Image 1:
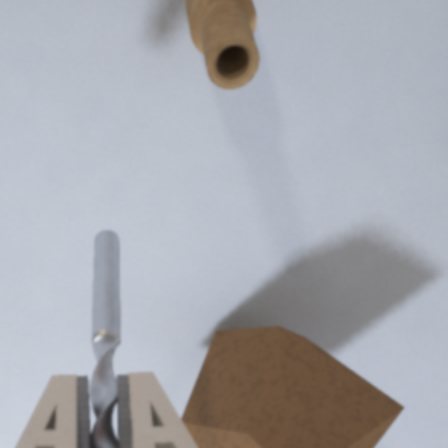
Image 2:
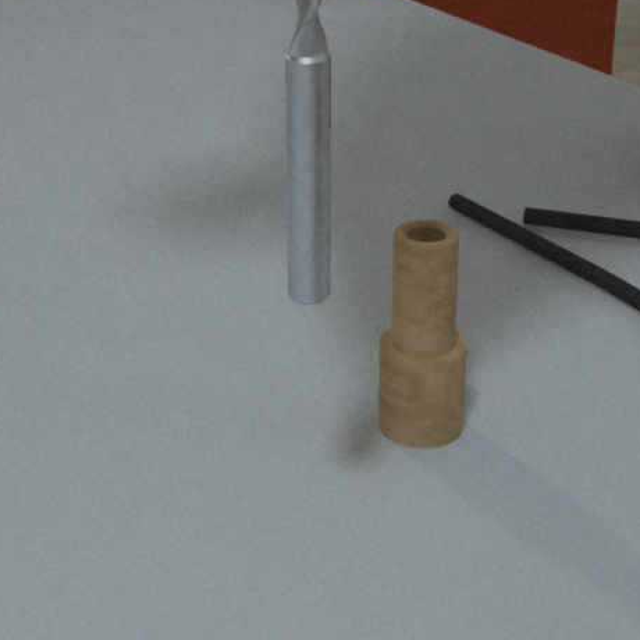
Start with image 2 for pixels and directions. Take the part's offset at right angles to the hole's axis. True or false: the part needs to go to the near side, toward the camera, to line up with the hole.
False
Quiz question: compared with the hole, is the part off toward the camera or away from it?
Toward it
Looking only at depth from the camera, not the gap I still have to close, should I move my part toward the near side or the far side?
Toward the far side.
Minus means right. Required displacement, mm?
-17.5 mm
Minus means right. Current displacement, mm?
17.5 mm
